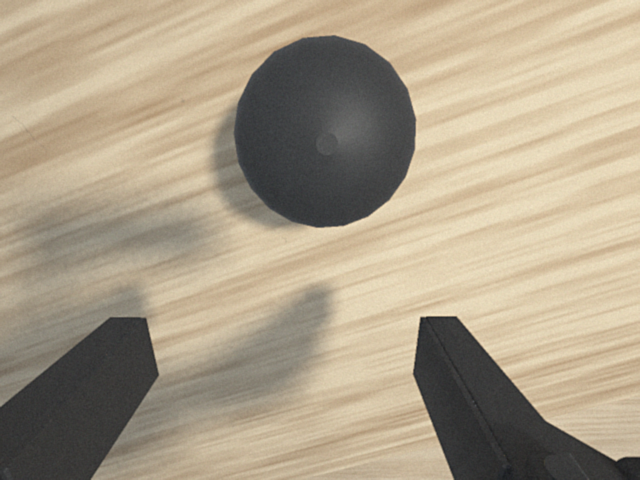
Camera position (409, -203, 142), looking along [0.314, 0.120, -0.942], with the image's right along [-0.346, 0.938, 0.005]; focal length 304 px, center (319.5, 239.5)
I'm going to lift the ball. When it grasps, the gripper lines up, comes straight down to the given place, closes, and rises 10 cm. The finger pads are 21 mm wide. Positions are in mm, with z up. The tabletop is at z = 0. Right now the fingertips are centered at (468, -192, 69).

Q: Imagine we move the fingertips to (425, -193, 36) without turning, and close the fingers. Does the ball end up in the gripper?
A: Yes.

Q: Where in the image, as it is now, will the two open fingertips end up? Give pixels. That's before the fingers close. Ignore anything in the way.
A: (219, 188) and (439, 188)
